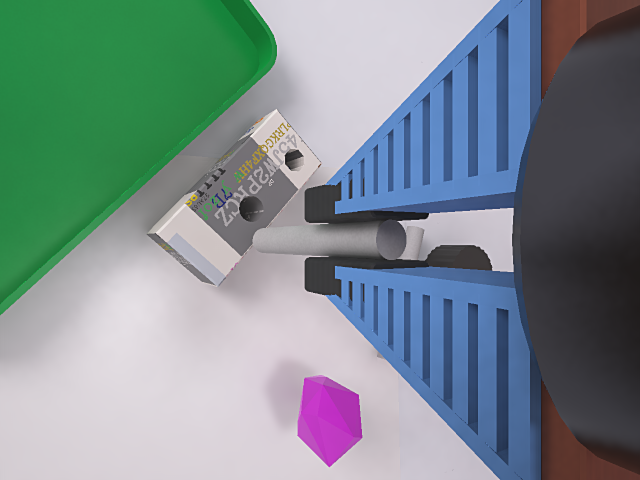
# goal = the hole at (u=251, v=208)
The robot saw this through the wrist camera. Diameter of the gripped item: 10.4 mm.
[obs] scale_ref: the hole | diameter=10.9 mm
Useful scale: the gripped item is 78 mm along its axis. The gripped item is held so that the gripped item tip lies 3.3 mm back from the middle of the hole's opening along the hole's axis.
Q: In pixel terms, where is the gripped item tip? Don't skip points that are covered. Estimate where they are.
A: [264, 240]
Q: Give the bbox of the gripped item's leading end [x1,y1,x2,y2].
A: [252, 228, 275, 253]
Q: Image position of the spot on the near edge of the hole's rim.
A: [239, 209]
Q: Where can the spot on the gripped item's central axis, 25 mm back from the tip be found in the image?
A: [293, 240]
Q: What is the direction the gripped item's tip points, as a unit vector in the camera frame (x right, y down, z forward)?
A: [-0.53, 0.00, 0.85]
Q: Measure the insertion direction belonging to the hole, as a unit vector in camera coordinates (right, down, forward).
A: [-0.53, 0.00, 0.85]
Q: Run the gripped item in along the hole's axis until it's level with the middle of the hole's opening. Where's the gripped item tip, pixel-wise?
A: [261, 240]
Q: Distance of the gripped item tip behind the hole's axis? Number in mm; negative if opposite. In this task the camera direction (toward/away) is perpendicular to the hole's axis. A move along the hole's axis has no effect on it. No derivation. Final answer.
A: 2.9
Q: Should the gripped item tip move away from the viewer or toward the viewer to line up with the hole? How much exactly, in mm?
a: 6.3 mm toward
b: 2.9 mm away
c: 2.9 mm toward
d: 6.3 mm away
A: c
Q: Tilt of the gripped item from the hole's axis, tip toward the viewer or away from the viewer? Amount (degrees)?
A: 0°
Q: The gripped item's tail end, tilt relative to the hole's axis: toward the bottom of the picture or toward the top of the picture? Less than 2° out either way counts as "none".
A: none
